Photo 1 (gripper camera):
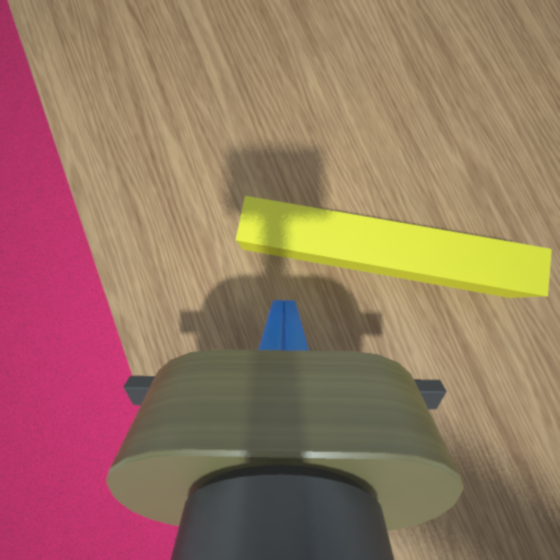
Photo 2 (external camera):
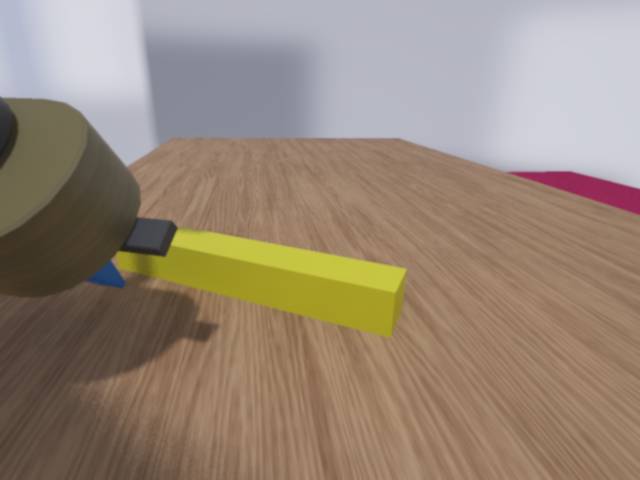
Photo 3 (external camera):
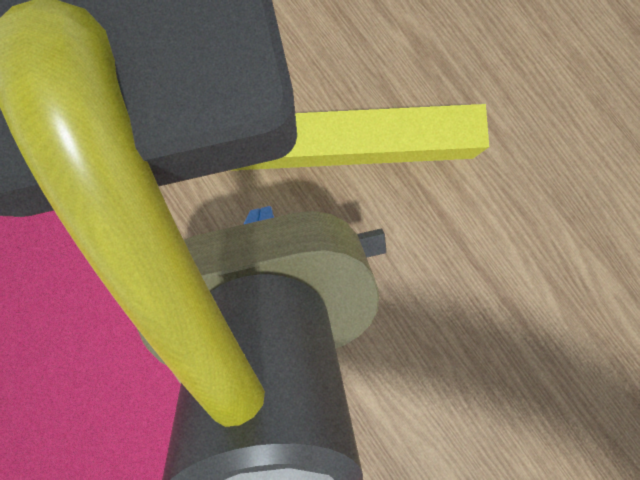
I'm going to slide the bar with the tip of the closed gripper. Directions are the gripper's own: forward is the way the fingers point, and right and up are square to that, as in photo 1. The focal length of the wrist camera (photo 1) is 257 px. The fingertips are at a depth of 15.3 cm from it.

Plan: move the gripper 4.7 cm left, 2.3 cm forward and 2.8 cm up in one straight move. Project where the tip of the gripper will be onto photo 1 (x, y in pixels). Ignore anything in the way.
(207, 242)

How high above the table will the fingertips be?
1.0 cm

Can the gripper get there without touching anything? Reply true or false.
true

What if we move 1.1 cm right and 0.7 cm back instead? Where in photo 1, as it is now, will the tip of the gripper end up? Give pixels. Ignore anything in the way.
(302, 310)
